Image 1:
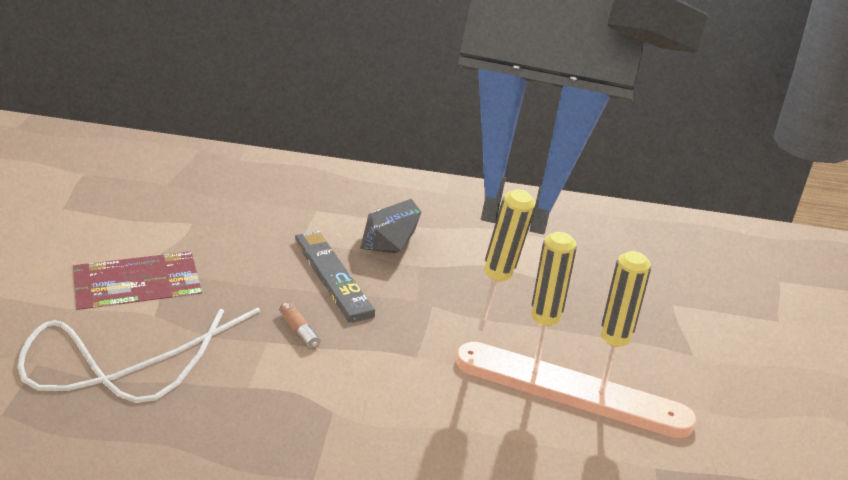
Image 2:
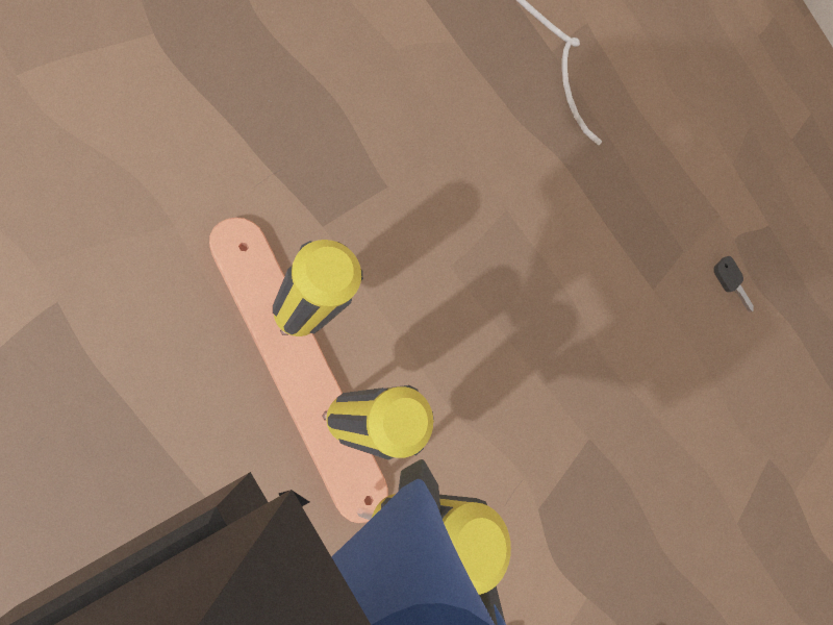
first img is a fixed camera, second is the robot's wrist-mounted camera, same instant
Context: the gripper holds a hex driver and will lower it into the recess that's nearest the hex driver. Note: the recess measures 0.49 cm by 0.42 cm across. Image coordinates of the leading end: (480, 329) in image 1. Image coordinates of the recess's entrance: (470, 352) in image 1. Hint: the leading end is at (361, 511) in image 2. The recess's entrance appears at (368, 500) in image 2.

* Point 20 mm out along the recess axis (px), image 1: (474, 329)
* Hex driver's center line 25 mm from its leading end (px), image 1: (488, 302)
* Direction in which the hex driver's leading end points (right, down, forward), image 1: [-0.18, 0.77, 0.61]
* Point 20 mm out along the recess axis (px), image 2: (381, 508)
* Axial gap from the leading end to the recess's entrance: 15.4 mm
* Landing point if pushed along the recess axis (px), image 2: (352, 505)
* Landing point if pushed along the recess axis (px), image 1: (477, 347)

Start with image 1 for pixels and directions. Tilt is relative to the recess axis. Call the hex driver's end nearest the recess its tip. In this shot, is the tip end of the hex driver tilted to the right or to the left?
It's tilted to the left.

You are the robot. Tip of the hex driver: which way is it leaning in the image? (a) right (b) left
b

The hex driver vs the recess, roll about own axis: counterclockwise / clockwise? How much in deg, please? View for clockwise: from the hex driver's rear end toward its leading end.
Unclear from this view: probably between 4 deg clockwise and 26 deg counterclockwise. I'd look again from closer, or from another side.

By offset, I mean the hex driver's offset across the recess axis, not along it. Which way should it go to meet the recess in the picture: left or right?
Left

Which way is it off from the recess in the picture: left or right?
Right

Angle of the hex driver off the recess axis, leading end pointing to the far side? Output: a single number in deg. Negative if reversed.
4

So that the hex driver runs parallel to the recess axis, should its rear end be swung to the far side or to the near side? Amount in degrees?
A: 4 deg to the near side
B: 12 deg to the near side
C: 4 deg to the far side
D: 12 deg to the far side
C

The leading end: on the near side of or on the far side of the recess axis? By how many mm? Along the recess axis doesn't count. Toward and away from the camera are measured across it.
Far side, 6.9 mm

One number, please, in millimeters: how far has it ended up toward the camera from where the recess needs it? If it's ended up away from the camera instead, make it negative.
-6.9 mm

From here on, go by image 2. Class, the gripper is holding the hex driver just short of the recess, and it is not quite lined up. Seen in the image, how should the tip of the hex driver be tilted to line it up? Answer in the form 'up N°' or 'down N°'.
up 7°

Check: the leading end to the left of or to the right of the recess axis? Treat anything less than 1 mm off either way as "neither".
Left

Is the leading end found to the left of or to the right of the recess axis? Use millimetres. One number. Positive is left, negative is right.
7.9

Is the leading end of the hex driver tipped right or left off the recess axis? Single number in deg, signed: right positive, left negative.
1

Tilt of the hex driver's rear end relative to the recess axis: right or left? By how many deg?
Left, 1 deg
